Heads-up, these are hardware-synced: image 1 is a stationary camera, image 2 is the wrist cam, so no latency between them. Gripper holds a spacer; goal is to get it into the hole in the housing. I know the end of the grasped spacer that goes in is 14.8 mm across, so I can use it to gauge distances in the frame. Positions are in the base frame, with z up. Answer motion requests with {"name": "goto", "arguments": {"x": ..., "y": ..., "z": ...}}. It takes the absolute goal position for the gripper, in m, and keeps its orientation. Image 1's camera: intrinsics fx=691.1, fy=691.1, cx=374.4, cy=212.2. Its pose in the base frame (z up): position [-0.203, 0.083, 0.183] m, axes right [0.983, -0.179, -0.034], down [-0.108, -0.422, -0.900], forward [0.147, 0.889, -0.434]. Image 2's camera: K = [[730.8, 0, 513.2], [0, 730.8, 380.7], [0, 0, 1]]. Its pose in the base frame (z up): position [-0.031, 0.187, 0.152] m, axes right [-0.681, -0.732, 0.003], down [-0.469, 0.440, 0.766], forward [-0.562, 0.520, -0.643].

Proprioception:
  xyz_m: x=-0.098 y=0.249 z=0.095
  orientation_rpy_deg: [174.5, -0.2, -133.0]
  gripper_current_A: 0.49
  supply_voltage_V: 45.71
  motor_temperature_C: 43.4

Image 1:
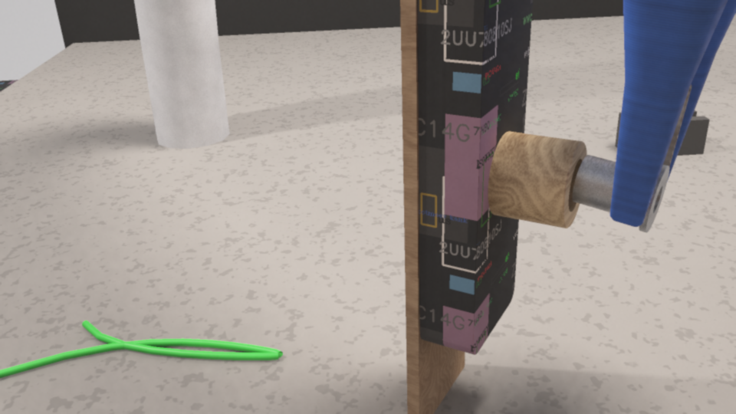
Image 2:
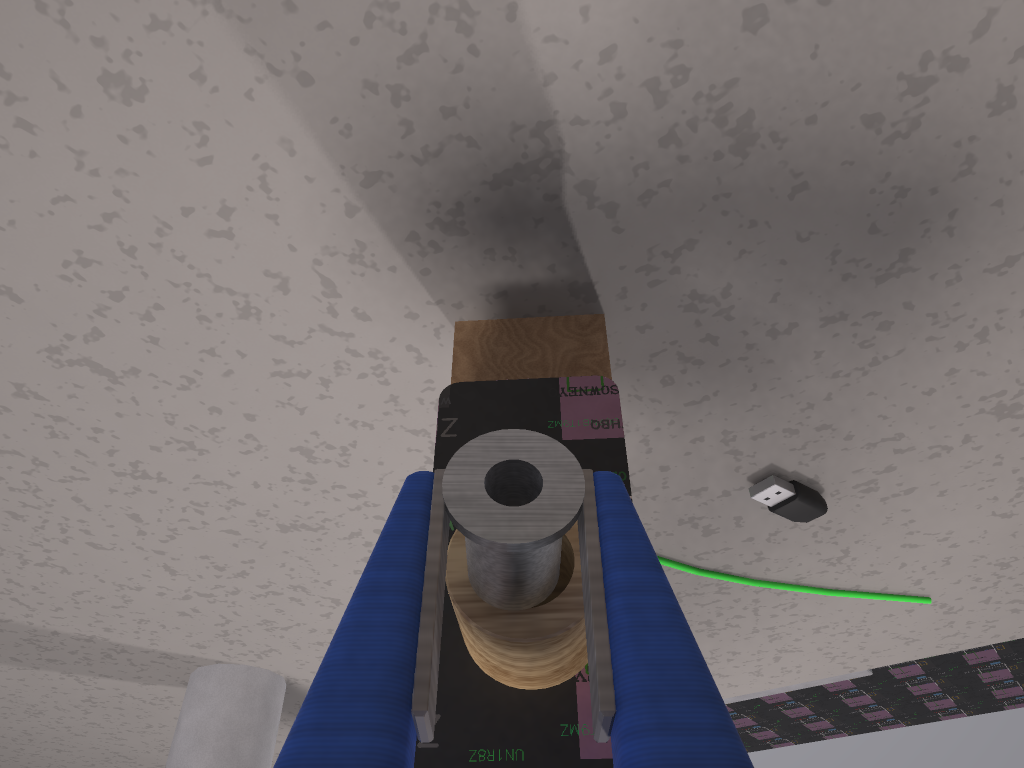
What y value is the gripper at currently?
0.249 m
